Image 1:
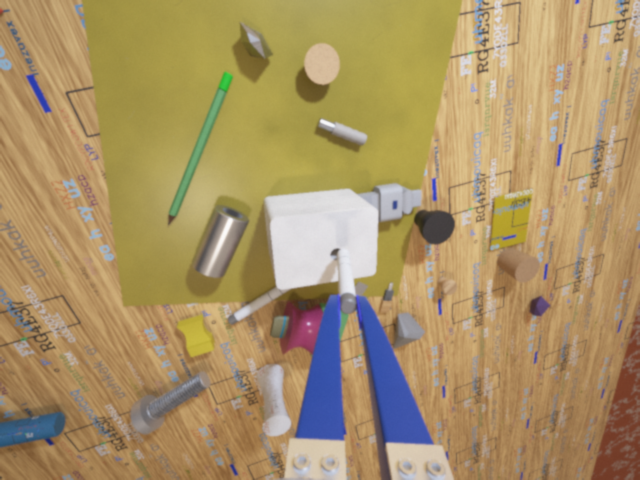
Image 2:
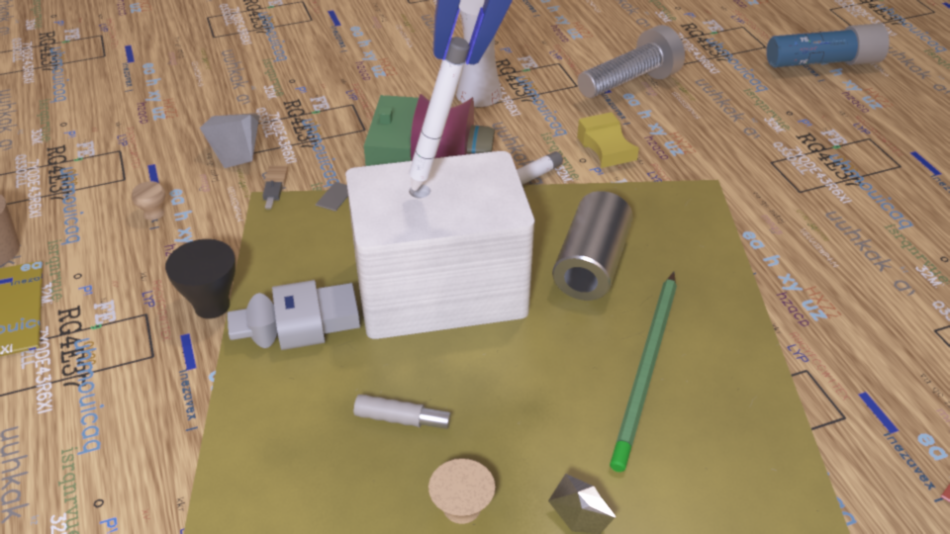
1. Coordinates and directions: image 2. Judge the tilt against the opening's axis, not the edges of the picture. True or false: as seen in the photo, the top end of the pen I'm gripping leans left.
False
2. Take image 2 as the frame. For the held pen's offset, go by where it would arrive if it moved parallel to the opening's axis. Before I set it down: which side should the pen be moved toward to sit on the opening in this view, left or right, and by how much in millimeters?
Right, 4 millimeters
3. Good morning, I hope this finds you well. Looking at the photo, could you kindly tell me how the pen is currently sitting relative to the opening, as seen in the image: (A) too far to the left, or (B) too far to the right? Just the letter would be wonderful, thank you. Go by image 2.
A
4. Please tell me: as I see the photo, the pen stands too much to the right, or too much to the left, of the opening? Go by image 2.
Too much to the left
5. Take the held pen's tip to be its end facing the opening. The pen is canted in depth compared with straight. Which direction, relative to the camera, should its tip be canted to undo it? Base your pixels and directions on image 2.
Toward the camera
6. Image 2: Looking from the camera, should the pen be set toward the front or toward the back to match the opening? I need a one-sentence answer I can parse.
It should be set toward the back.
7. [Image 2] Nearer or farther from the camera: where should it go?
farther
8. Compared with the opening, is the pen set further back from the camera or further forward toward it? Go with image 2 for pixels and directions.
Further forward
